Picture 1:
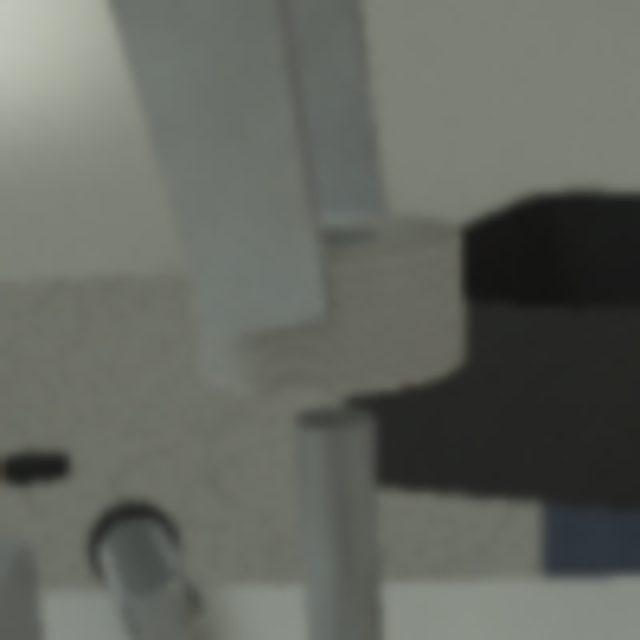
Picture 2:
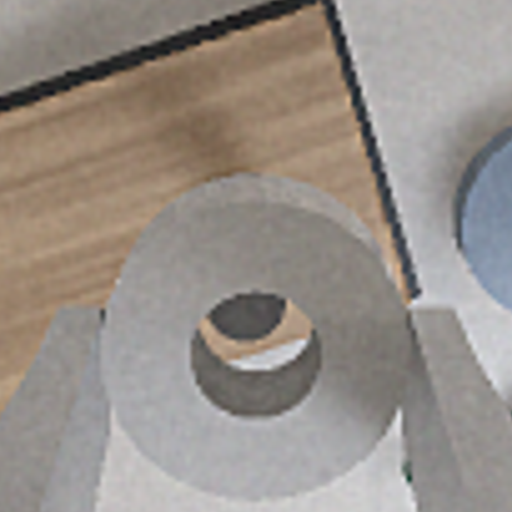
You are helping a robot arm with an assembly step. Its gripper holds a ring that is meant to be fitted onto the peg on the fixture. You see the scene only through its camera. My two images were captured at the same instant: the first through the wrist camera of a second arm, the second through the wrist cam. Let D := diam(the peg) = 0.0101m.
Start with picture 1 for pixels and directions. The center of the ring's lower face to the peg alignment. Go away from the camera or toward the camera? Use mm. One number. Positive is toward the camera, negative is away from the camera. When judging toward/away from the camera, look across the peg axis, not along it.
-1.5
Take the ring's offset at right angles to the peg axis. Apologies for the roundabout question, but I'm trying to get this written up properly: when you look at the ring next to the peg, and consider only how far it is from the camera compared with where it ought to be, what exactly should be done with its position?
Move it farther from the camera
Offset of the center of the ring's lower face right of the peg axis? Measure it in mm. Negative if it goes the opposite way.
0.3
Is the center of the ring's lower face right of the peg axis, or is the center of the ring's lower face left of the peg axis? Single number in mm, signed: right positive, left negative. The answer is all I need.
0.3
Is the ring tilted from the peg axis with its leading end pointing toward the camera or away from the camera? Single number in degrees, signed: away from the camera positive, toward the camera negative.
0
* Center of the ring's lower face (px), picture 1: (332, 363)
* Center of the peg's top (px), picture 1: (332, 417)
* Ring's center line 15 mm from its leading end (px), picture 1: (326, 244)
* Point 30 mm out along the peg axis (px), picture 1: (320, 180)
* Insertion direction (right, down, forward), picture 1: [0.02, 0.93, 0.37]
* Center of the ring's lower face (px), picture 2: (256, 314)
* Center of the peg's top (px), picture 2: (245, 302)
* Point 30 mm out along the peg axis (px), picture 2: (242, 383)
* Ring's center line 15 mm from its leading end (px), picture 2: (255, 353)
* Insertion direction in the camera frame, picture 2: [0.00, -0.31, 0.95]
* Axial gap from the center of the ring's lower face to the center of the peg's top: 7.3 mm
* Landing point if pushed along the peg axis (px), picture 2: (256, 297)
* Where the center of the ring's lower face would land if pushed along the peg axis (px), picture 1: (335, 420)
